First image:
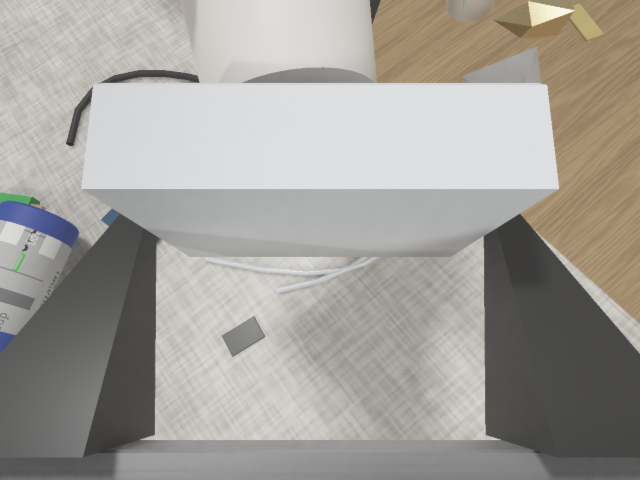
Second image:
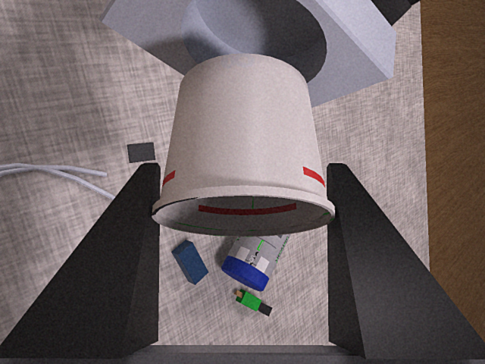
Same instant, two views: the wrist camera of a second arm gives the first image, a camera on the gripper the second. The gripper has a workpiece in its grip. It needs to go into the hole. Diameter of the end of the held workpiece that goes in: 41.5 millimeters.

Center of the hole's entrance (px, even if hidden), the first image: (313, 148)
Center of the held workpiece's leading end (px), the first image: (293, 108)
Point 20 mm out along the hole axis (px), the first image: (313, 69)
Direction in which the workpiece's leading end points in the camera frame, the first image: [0.16, 0.98, -0.08]
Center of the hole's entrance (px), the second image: (252, 48)
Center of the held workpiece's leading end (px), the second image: (243, 97)
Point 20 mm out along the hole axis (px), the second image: (239, 102)
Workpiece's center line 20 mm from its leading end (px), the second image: (243, 153)
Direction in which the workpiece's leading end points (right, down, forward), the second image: [0.00, -0.95, 0.32]
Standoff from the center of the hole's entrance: 13.0 mm
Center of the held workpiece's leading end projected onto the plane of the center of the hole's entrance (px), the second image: (251, 65)
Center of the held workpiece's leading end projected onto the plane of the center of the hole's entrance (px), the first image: (293, 158)
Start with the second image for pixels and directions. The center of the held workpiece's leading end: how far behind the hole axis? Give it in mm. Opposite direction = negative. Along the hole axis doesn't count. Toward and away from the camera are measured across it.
7.8
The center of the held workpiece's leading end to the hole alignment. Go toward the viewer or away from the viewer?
Toward
